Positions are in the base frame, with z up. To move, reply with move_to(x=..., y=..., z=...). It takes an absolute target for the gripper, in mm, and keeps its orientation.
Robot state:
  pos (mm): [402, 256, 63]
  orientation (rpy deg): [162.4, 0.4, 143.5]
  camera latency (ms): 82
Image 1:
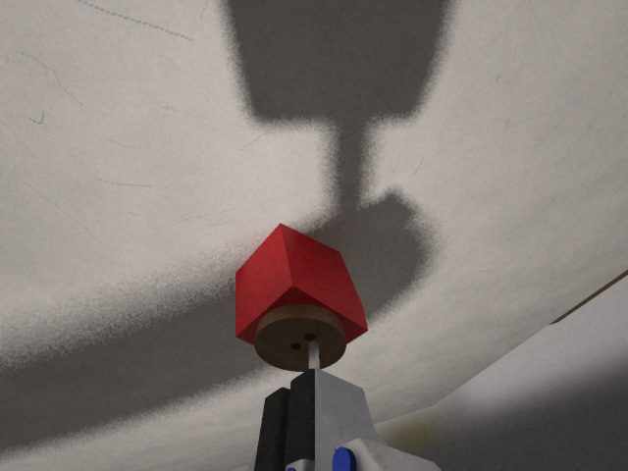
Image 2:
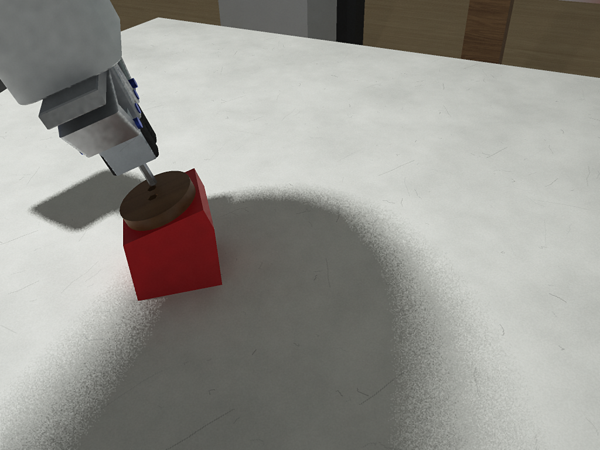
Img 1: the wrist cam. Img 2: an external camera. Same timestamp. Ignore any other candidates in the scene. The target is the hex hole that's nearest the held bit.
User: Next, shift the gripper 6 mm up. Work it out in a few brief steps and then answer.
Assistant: Now at [402, 256, 63]
Move by [0, 0, 6]
x: 402 + 0 = 402
y: 256 + 0 = 256
z: 63 + 6 = 69
Final answer: move_to(x=402, y=256, z=69)
